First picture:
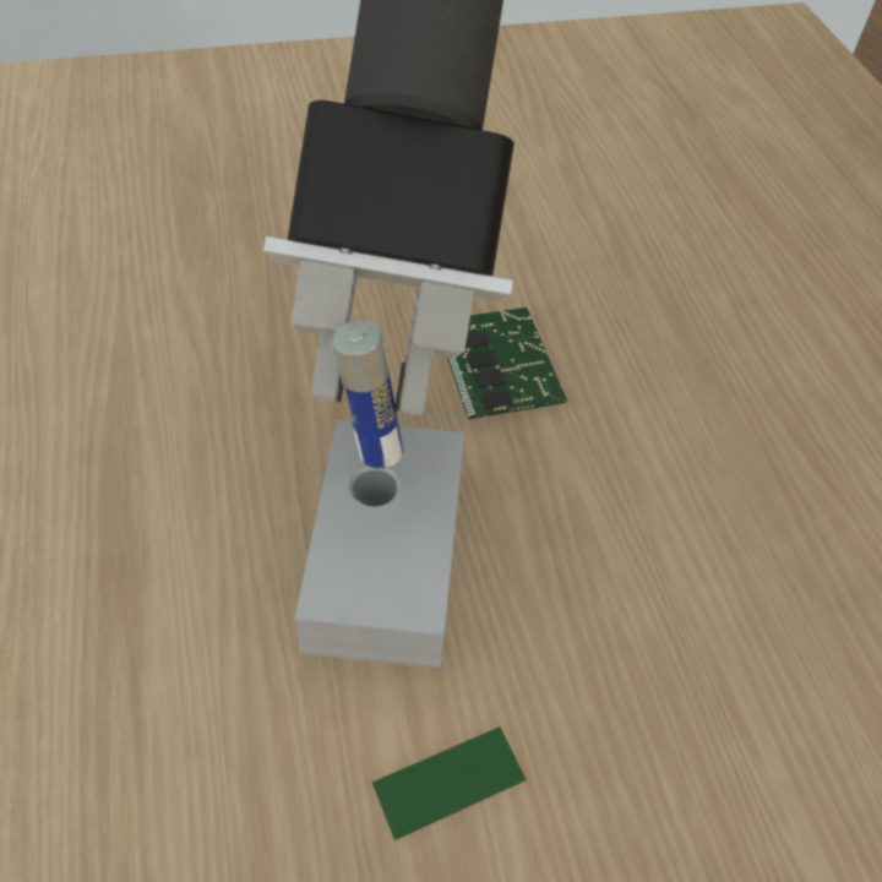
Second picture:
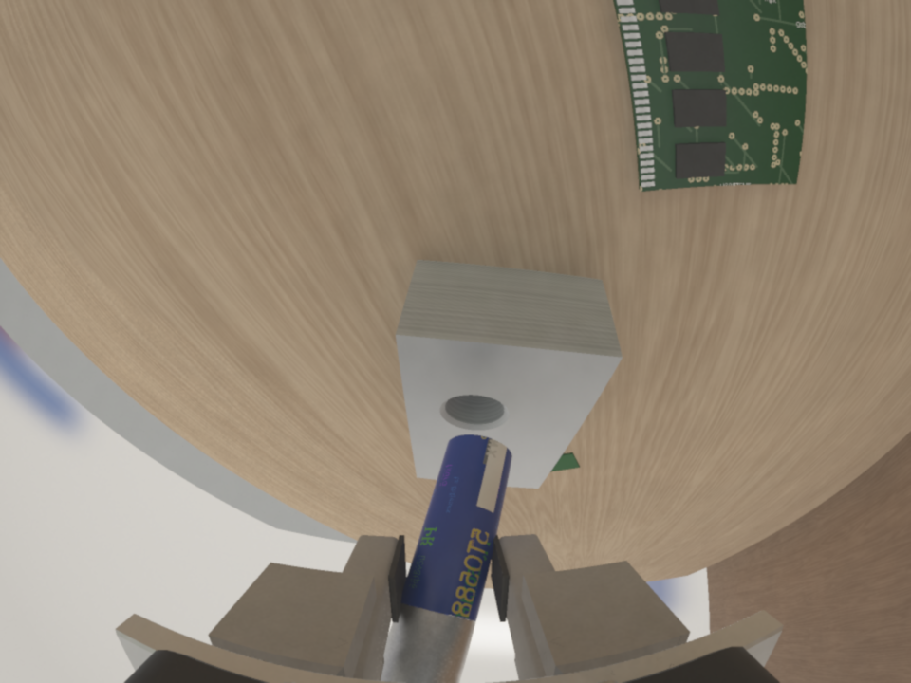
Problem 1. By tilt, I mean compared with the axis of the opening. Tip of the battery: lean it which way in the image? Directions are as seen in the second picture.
Left

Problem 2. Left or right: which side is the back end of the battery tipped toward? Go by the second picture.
Left

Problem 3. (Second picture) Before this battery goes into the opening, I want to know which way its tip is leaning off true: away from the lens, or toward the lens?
Away from the lens

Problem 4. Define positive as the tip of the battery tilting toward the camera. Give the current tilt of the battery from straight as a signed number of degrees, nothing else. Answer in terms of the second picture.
-3

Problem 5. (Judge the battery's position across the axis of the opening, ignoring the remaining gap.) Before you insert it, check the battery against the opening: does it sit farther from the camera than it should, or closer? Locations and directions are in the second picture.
Closer

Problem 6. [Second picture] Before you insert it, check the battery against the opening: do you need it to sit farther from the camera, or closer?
Farther

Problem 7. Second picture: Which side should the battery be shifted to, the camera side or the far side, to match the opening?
The far side, 6.4 mm.

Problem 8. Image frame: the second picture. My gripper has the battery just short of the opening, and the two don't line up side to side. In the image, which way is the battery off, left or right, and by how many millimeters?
Right, 2.5 mm

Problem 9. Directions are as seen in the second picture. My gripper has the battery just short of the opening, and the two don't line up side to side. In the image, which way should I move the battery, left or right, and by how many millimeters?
Left, 2.5 mm
